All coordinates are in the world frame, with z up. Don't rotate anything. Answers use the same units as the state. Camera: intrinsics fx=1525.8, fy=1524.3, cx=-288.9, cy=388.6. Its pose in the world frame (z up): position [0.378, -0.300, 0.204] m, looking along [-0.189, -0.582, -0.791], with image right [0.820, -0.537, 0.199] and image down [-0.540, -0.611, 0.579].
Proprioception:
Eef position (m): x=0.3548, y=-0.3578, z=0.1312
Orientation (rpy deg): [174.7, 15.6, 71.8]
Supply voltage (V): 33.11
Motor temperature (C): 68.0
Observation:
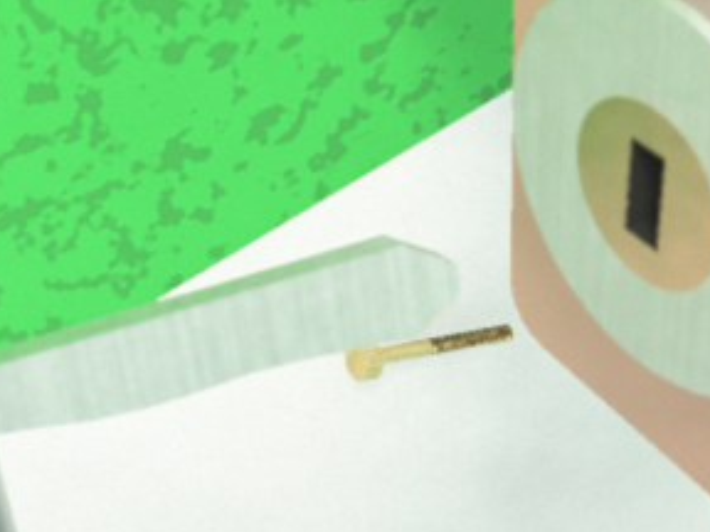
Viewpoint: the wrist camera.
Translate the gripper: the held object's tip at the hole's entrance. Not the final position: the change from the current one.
x=0.0117, y=-0.0032, z=-0.0002
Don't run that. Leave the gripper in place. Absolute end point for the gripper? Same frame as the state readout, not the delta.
x=0.3548, y=-0.3578, z=0.1312
